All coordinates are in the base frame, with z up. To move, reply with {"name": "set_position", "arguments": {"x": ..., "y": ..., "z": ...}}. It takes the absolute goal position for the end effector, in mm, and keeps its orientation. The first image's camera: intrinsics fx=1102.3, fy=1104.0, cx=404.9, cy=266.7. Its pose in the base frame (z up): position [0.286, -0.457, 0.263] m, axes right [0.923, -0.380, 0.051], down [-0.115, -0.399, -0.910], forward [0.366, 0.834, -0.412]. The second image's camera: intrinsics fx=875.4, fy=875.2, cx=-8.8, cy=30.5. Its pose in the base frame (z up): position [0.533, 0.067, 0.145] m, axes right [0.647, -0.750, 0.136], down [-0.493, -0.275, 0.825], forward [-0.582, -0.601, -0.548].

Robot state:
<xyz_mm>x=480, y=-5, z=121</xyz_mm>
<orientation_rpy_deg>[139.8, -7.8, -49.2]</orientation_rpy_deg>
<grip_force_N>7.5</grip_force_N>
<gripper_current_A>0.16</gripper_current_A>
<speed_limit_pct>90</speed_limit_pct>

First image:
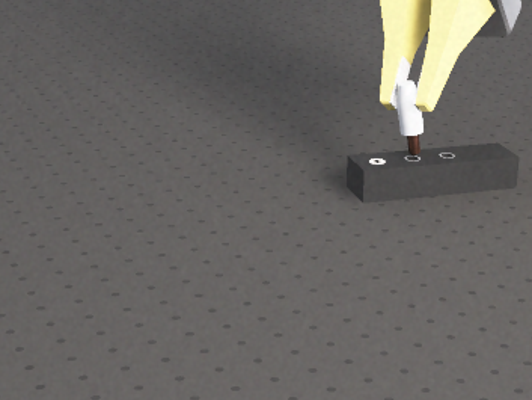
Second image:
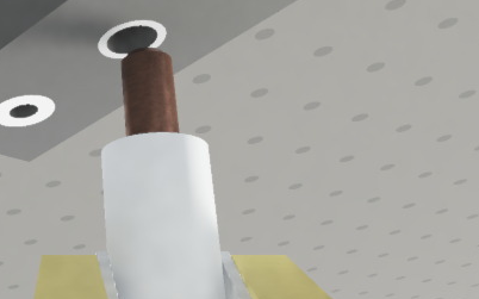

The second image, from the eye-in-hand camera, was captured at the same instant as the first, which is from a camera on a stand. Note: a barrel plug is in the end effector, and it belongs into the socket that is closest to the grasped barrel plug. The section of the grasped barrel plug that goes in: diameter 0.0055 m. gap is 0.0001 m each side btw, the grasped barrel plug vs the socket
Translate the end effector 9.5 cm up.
{"name": "set_position", "arguments": {"x": 480, "y": -5, "z": 216}}
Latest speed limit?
90%
